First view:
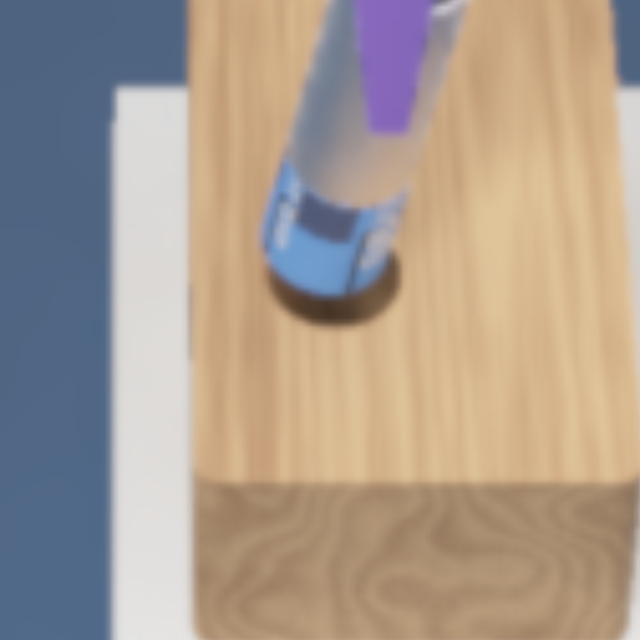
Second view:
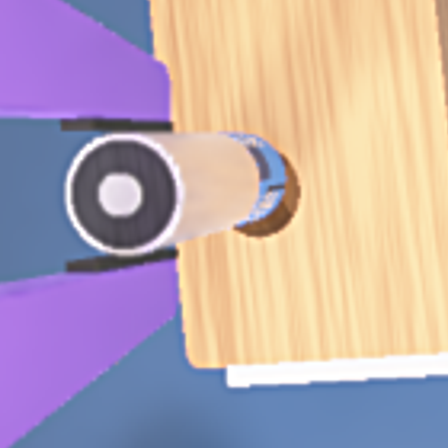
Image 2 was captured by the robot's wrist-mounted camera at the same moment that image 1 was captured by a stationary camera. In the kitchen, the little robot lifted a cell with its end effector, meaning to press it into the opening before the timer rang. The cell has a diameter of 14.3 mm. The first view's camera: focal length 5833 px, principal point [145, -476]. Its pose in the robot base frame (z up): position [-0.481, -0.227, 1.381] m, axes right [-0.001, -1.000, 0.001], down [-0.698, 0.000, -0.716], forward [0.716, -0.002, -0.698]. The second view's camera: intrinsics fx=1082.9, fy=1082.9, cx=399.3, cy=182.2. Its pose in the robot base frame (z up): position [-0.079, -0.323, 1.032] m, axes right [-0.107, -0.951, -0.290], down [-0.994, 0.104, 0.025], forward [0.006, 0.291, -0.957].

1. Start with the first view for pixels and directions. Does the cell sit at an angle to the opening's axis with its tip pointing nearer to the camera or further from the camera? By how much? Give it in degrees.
Further, 1.5°
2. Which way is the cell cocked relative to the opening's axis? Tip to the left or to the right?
Left
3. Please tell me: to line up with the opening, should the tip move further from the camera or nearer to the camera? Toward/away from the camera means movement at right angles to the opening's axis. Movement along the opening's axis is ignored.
Nearer
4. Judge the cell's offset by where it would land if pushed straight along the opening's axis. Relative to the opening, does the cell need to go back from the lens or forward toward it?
Forward toward the lens, 2.4 mm.
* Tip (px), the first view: [323, 243]
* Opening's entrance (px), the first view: [334, 274]
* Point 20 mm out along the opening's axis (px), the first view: [339, 159]
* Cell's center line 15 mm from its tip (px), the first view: [348, 161]
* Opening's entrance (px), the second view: [257, 191]
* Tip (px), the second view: [242, 177]
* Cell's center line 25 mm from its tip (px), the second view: [192, 184]
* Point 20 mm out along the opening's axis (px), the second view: [200, 196]
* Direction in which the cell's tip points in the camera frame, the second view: [0.13, -0.04, 0.99]
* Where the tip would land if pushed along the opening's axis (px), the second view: [249, 177]
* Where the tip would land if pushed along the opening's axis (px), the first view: [323, 257]
